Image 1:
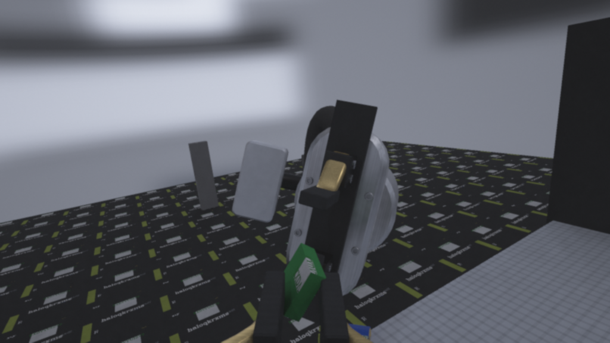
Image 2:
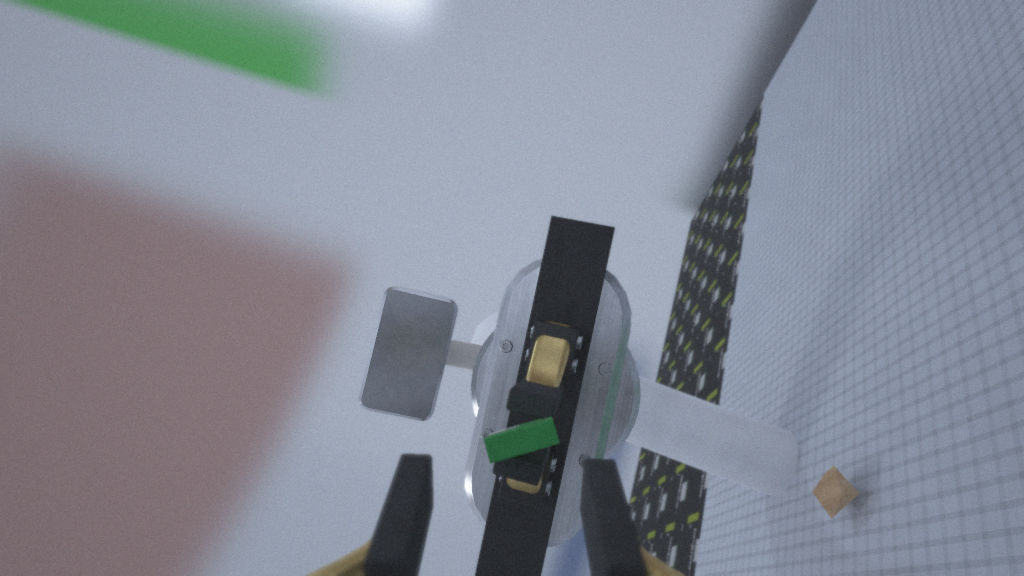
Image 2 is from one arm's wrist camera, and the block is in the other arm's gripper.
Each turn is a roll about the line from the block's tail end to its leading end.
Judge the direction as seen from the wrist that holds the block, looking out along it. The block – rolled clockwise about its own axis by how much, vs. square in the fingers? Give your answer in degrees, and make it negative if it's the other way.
+29
